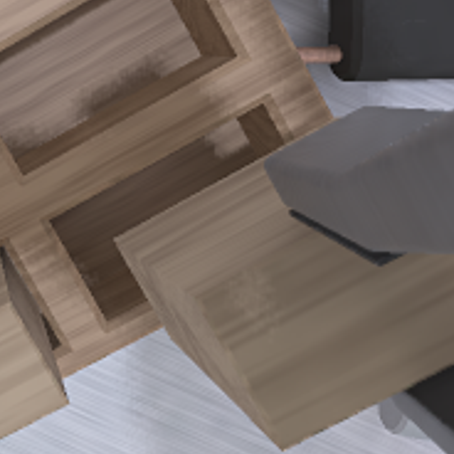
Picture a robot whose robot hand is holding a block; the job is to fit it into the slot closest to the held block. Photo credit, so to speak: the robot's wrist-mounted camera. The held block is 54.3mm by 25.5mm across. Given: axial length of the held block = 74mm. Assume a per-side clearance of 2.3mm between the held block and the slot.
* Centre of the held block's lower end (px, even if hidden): [250, 229]
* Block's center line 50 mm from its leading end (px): [342, 260]
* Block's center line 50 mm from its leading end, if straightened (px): [346, 288]
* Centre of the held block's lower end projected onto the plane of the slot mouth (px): [220, 210]
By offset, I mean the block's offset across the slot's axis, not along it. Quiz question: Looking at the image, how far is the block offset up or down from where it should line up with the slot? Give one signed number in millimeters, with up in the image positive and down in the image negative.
+1.5 mm
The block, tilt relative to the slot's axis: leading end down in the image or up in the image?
Down
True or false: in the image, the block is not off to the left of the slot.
True
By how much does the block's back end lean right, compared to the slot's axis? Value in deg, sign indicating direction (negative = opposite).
-1
